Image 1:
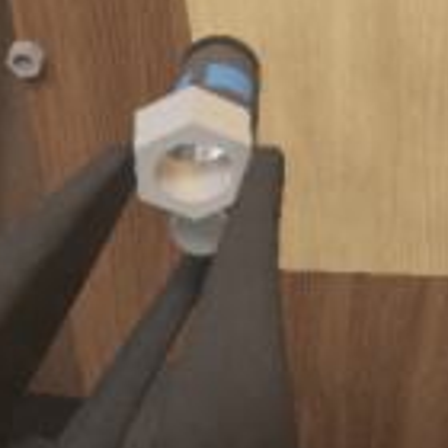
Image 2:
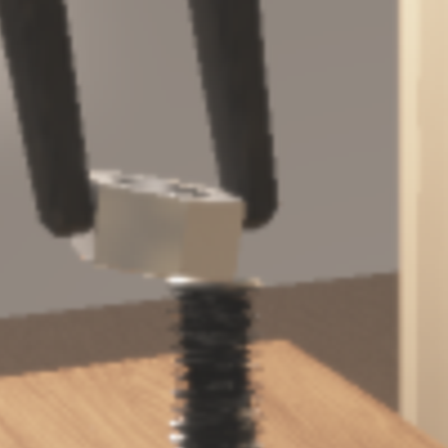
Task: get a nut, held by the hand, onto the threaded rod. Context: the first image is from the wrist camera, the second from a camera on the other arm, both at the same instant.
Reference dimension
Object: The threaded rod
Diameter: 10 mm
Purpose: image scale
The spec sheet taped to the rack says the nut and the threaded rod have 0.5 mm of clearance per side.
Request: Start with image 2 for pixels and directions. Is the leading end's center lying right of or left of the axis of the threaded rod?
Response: left
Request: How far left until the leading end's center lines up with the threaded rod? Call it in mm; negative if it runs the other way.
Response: -6
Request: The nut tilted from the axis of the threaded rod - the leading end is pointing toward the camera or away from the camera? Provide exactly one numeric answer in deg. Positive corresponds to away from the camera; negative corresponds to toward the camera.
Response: 10
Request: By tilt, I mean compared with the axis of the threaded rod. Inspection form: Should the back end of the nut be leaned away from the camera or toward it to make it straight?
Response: The back end should be leaned 10° away from the camera.
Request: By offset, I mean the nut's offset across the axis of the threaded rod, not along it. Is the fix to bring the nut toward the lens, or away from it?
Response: Toward the lens, 17 mm.
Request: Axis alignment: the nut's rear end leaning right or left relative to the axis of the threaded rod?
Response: right
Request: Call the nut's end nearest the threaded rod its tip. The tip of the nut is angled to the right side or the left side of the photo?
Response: It is angled to the left side.
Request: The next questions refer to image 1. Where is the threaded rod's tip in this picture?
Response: (200, 230)
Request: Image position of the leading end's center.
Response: (193, 134)
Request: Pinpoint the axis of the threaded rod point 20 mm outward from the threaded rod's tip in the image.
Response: (190, 306)
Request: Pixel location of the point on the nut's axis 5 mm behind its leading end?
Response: (194, 156)
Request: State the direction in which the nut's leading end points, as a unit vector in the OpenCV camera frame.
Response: [-0.12, -0.68, 0.72]
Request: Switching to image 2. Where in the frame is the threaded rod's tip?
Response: (213, 280)
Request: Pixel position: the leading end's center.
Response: (153, 264)
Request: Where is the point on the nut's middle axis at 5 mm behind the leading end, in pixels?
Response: (158, 219)
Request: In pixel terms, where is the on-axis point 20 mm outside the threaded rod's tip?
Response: (208, 71)
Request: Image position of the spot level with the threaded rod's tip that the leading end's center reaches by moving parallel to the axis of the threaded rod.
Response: (153, 283)
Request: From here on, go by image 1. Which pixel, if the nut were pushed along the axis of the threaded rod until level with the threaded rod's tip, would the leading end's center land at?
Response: (194, 128)
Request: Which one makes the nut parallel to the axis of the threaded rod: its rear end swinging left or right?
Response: left
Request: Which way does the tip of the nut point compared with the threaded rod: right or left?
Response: Left
